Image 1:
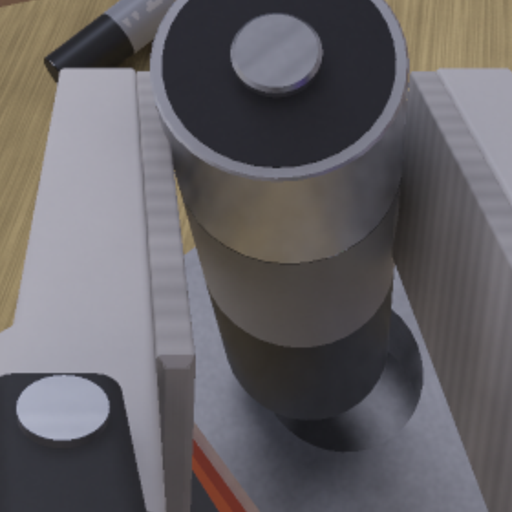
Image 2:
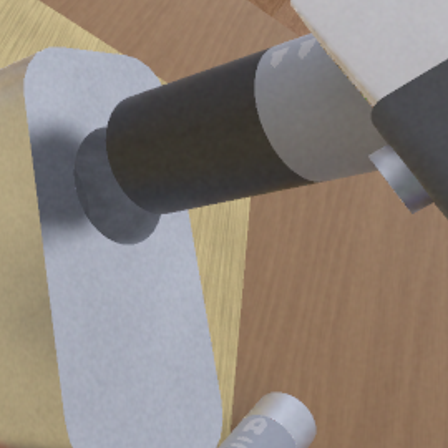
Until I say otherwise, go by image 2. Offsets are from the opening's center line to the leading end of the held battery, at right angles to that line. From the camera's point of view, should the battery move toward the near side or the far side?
Toward the far side.
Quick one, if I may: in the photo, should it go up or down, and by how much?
Down, 3.3 mm
